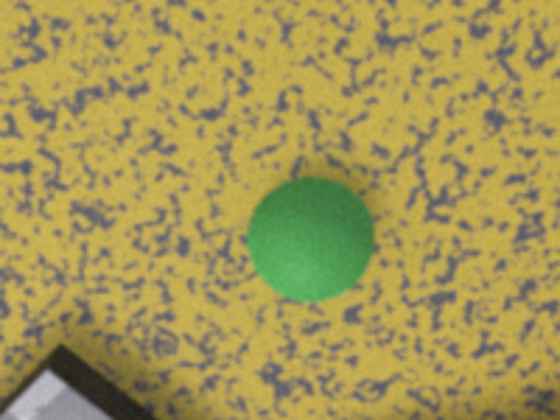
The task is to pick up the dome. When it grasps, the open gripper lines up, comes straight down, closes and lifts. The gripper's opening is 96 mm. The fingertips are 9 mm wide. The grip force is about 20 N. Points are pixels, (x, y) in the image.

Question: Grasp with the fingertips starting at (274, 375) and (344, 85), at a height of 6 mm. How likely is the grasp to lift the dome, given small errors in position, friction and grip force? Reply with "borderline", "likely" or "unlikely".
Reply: likely
